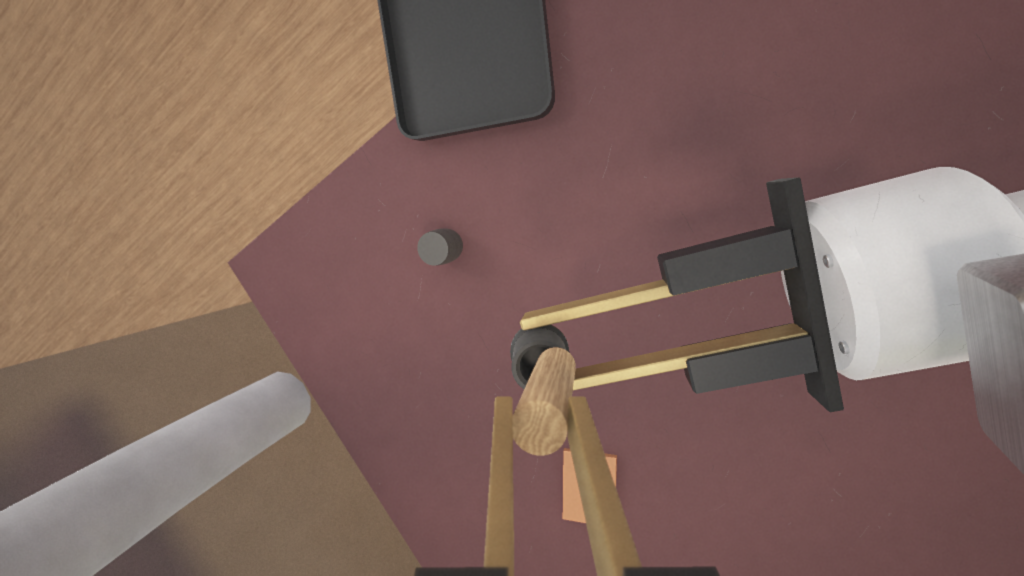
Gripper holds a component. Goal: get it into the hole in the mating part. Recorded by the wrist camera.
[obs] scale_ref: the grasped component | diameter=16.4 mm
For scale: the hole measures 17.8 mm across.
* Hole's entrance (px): [540, 367]
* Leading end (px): [556, 366]
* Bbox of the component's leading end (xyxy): [537, 347, 575, 385]
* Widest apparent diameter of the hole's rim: 41 px
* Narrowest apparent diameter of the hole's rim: 39 px
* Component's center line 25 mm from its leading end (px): [551, 384]
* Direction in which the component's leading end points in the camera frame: [0.17, -0.11, 0.98]
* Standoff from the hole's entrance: 1.4 mm
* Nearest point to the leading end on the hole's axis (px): [540, 368]
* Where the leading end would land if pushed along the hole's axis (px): [556, 365]
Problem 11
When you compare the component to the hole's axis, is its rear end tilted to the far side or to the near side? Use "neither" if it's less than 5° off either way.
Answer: Near side
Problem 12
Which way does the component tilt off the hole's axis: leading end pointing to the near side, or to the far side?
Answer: Far side
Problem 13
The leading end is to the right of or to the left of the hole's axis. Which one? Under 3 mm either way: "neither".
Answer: Right
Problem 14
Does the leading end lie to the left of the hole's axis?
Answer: No
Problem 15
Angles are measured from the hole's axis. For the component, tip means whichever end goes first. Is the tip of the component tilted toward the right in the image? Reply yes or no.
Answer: yes
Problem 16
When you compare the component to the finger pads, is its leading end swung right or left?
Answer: Right
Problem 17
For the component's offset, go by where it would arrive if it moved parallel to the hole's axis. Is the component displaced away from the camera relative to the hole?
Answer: No
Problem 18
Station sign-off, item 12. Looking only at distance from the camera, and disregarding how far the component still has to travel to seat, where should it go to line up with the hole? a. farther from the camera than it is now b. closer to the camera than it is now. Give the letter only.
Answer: a
